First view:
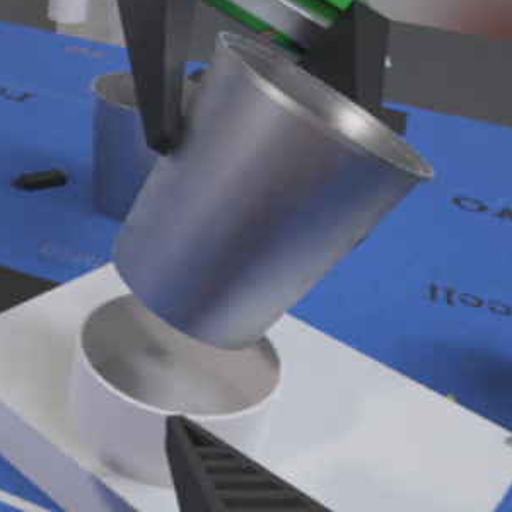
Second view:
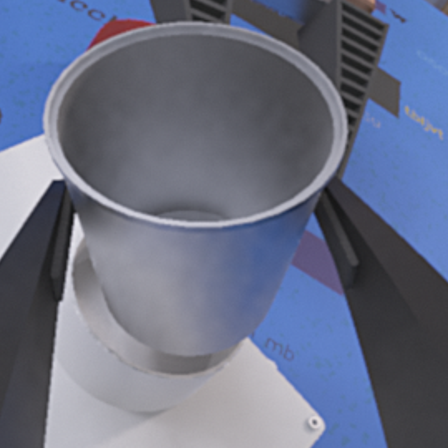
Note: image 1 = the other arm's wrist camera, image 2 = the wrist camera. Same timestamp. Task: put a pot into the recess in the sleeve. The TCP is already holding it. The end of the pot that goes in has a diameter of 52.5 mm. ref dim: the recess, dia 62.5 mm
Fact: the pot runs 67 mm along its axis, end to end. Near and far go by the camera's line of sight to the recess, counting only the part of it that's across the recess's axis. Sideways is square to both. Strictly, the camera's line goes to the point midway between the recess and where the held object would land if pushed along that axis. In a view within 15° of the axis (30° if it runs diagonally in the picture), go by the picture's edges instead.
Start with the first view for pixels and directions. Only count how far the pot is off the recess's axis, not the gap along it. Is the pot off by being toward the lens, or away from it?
Away from the lens, 6 mm.

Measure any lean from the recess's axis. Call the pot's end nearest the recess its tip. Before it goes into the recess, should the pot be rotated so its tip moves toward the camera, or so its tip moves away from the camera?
It should be rotated so its tip moves away from the camera.

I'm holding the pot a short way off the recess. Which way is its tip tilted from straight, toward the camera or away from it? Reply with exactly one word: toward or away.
toward

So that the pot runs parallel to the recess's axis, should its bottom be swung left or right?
right

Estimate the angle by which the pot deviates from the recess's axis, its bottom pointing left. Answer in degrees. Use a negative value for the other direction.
22
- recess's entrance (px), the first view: (180, 347)
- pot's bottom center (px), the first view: (184, 290)
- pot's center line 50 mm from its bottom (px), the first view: (285, 155)
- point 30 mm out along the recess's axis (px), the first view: (199, 266)
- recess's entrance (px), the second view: (163, 287)
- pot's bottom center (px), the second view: (189, 277)
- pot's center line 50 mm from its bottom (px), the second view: (194, 161)
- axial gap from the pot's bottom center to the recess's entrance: 17 mm
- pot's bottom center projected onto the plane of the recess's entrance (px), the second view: (166, 305)
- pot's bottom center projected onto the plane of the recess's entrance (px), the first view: (174, 334)

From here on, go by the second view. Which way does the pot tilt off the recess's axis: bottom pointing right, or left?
right

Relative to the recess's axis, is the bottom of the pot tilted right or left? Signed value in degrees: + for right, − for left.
19
